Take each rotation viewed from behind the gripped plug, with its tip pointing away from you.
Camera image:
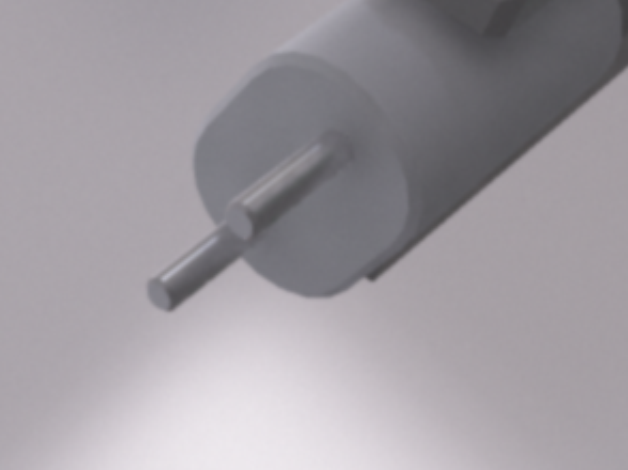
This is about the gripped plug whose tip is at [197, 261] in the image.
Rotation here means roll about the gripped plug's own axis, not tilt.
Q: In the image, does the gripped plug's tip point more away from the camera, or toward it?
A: toward

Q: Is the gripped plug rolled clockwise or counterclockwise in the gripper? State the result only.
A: counterclockwise

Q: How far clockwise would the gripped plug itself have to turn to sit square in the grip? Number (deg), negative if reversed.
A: +18
